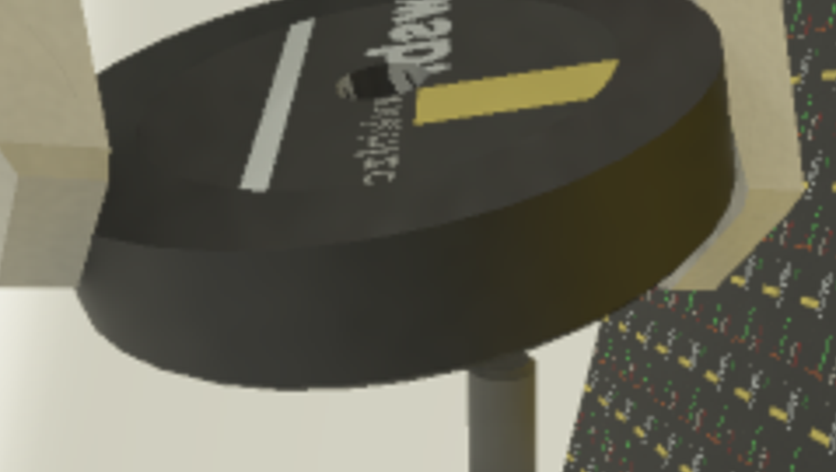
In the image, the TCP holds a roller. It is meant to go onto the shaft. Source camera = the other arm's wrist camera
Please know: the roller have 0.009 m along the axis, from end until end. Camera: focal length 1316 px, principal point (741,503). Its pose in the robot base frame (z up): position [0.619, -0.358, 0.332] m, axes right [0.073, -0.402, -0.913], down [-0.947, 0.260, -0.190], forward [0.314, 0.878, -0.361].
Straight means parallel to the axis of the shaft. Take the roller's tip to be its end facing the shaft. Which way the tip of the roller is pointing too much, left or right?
It points too much to the right.
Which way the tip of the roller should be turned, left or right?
It should be turned to the left.
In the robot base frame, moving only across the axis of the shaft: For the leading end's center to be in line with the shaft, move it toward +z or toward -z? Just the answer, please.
-z
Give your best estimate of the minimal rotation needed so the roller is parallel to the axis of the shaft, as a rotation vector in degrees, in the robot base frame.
[8, 8, 4]
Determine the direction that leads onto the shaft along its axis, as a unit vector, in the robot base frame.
[-0.63, 0.73, -0.27]
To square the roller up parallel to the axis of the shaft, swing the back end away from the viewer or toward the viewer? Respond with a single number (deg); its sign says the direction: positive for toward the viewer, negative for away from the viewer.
-5
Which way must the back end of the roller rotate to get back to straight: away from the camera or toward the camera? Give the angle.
Away from the camera, 5°
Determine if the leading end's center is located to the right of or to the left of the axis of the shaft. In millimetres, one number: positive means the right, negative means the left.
-6
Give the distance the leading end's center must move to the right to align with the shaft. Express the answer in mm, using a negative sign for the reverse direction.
6
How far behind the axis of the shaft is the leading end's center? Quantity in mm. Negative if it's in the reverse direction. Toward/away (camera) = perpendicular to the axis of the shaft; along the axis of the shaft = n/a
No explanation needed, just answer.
-3
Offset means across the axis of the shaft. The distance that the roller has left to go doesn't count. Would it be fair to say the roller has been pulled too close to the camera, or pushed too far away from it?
pulled
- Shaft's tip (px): (501,358)
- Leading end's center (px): (417,212)
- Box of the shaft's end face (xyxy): [474, 345, 529, 370]
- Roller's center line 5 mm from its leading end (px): (399,145)
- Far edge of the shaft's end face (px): (500,345)
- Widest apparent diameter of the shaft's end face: 56 px
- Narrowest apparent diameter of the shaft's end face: 25 px
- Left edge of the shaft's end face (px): (473,358)
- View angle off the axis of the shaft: 63°
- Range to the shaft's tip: 10.4 cm
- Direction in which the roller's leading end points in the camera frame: [0.09, 0.77, 0.64]
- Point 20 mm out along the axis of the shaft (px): (498,98)
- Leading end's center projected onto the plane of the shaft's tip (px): (425,375)
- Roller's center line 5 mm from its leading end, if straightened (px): (414,141)
